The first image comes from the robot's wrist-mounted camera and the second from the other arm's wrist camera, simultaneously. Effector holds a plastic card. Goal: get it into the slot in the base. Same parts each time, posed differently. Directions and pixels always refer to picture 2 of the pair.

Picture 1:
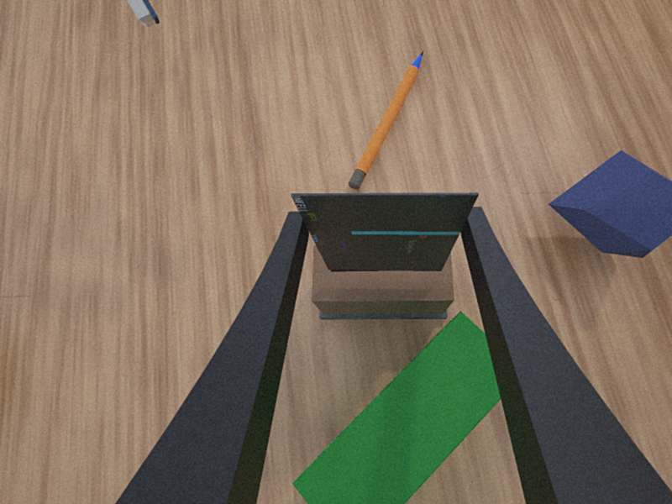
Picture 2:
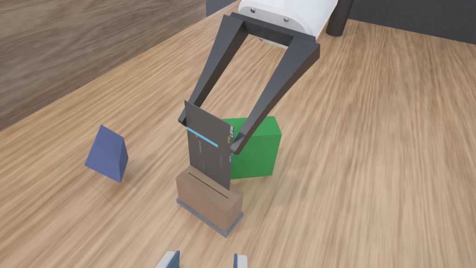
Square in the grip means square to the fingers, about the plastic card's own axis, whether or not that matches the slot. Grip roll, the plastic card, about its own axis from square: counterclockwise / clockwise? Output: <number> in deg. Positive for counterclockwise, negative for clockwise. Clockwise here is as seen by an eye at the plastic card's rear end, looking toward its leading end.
-1.6
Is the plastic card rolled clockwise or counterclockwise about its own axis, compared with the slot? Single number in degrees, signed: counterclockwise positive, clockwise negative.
-1.6
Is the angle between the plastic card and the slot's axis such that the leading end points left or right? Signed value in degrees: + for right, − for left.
0.0
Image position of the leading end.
x=209, y=177
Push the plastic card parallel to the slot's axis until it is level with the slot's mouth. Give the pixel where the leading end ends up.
x=209, y=183

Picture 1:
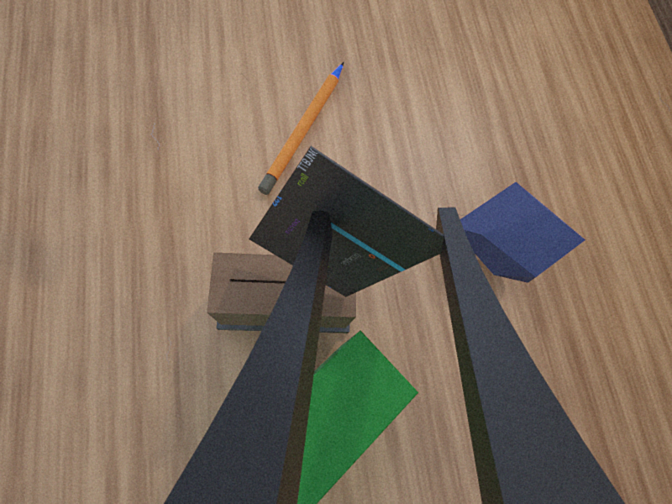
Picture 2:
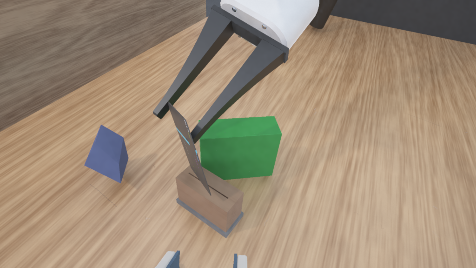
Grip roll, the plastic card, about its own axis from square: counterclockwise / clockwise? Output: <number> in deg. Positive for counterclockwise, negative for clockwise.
-24.4
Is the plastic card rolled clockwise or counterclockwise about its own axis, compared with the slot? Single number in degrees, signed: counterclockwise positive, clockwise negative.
-24.6
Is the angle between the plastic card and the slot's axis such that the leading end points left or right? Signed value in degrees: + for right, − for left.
12.7
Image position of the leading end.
x=200, y=180
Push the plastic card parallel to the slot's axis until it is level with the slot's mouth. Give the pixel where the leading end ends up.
x=200, y=185

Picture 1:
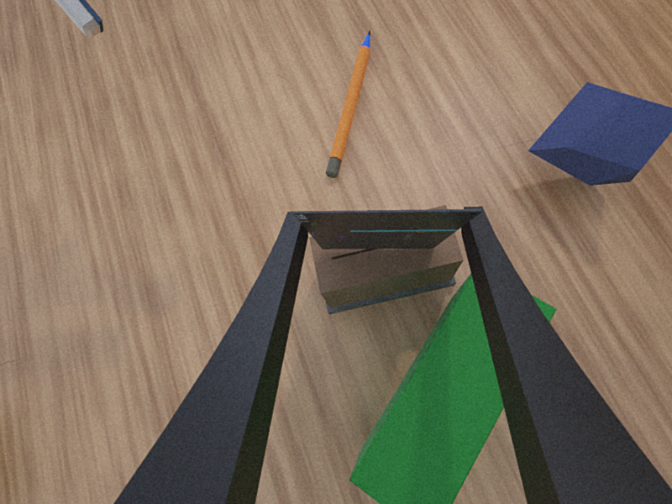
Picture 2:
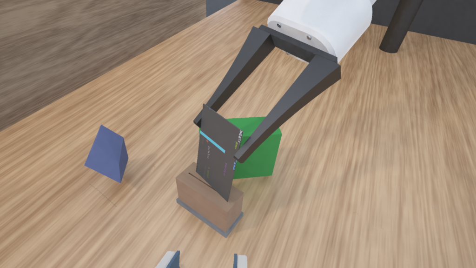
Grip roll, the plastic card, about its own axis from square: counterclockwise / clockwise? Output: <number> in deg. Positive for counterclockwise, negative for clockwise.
-0.3
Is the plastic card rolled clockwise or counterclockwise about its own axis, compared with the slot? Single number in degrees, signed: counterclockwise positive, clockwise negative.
-12.8
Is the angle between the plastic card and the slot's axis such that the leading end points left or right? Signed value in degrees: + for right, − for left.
-6.9
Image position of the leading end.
x=211, y=186
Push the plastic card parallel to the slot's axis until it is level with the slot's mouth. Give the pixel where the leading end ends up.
x=211, y=186

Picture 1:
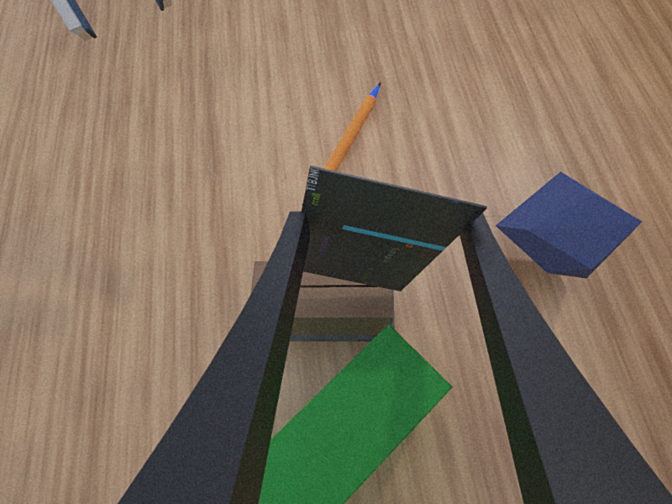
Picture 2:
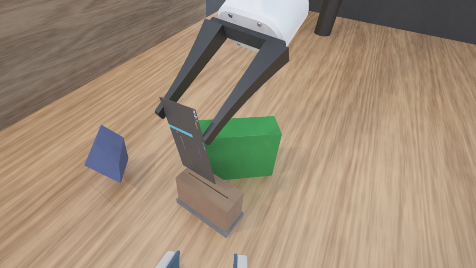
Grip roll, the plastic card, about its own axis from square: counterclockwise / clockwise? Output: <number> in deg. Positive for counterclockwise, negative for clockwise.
-7.3
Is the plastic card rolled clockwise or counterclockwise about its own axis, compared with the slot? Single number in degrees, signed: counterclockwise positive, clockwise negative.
-7.3
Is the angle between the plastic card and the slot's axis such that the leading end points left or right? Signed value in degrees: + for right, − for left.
10.9
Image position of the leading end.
x=198, y=174
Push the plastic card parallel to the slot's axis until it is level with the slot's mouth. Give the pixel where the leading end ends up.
x=198, y=179

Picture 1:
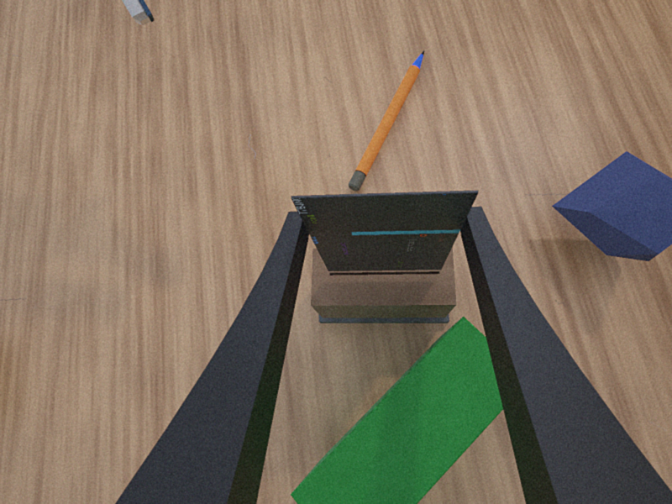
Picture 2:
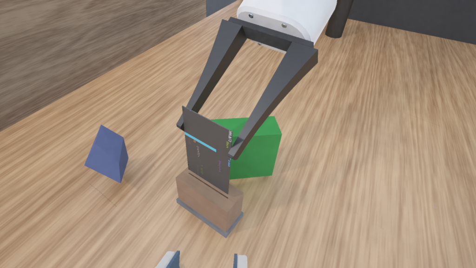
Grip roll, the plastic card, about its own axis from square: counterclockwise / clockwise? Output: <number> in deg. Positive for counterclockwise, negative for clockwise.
0.0
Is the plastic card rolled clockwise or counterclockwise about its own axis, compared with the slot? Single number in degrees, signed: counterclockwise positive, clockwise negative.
0.0
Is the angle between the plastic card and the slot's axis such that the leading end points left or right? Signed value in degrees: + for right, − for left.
0.0
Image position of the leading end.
x=207, y=181
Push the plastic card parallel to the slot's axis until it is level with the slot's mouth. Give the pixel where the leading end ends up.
x=207, y=185
